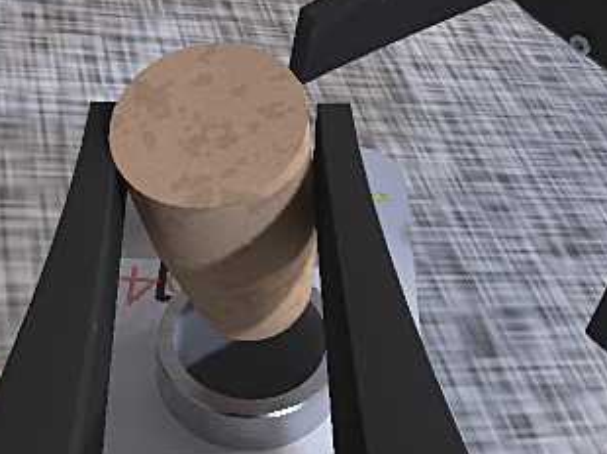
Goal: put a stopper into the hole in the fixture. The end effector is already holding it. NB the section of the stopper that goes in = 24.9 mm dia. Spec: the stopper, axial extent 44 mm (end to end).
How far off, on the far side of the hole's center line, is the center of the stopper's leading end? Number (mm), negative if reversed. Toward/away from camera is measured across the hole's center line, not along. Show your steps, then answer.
Tip at (252, 283), hole at (250, 334)
Gap along the axis ≈ 13.7 mm
Pushed straight in, it lands at (250, 341)
Its miss has a component of 7.2 px to the near side
Scale that way ≈ 4.88 px/mm
Offset = 7.2 / 4.88 = 1.5 mm
So: -1.5

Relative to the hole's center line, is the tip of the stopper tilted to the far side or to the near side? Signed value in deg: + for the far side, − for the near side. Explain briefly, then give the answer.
Tip at (252, 283)
30 mm back along its center line: (223, 178)
If it were straight, that would be at (256, 136)
The difference has a component of 35.8 px to the near side
At about 4.71 px/mm, that's 35.8 / 4.71 = 7.6 mm
Its rear end leans asin(7.6 / 30) = 15° that way, so its tip points to the far side
So: 15

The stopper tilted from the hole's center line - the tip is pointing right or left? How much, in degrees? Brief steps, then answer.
Tip at (252, 283)
30 mm back along its center line: (223, 178)
If it were straight, that would be at (256, 136)
The difference has a component of 30.8 px left
At about 7.04 px/mm, that's 30.8 / 7.04 = 4.4 mm
Its rear end leans asin(4.4 / 30) = 8° that way, so its tip points right
So: 8 deg right

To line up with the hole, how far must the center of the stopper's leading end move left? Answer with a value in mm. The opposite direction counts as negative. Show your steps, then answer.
Tip at (252, 283), hole at (250, 334)
Gap along the axis ≈ 13.7 mm
Pushed straight in, it lands at (250, 341)
Its miss has a component of 0.6 px right
Scale that way ≈ 6.06 px/mm
Offset = 0.6 / 6.06 = 0.1 mm
So: 0.1
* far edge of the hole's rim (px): (251, 276)
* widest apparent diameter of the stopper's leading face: 121 px
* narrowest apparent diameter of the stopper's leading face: 109 px
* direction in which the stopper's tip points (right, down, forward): [0.14, 0.69, 0.71]
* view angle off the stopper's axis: 29 deg
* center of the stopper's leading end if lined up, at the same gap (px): (251, 276)
